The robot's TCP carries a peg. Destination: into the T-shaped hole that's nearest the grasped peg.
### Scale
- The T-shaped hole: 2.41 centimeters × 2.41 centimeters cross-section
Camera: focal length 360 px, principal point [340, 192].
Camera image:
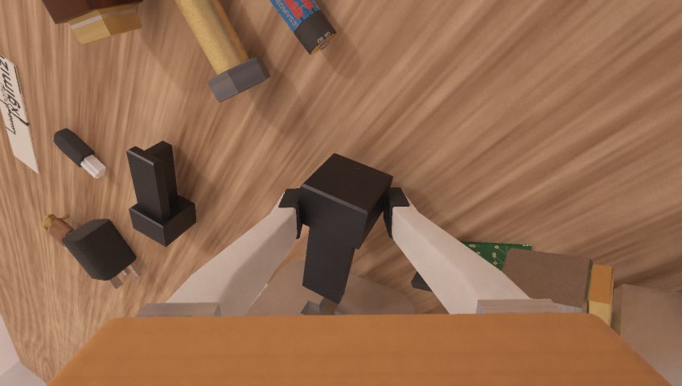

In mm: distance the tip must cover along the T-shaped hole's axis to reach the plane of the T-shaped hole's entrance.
16 mm
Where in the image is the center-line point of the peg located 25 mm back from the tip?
[335, 251]
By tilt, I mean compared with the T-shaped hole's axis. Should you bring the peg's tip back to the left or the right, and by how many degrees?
The right, 8°
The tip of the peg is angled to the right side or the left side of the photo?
It is angled to the left side.
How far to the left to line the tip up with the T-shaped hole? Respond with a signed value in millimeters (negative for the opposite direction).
0
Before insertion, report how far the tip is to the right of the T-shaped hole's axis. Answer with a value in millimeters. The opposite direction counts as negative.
0
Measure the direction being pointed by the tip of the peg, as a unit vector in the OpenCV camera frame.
[-0.14, 0.76, 0.63]
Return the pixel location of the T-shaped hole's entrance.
[329, 304]
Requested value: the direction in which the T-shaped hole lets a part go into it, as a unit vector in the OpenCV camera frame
[0.01, 0.81, 0.58]
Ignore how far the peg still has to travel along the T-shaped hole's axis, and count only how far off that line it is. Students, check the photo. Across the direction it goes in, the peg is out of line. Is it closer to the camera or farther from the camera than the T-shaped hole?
Farther
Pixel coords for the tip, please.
[329, 281]
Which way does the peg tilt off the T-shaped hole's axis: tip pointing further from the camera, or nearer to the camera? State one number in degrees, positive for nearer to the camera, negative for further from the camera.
-4
